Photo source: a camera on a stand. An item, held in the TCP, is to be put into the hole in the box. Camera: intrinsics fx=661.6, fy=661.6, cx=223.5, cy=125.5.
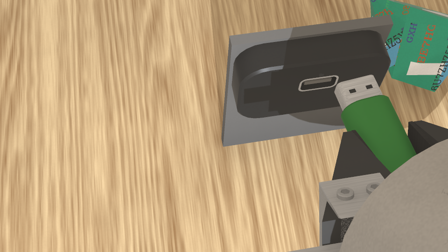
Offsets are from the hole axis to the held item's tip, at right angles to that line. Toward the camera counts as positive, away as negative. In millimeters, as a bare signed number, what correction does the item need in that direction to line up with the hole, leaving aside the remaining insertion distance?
-27.6

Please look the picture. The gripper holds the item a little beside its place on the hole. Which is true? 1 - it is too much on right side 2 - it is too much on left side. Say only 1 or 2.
1

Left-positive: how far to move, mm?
12.1 mm

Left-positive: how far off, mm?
-12.1 mm

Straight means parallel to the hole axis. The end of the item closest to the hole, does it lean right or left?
It leans left.

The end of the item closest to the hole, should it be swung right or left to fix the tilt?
It should be swung right.

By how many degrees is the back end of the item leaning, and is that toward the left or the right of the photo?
6°, toward the right.
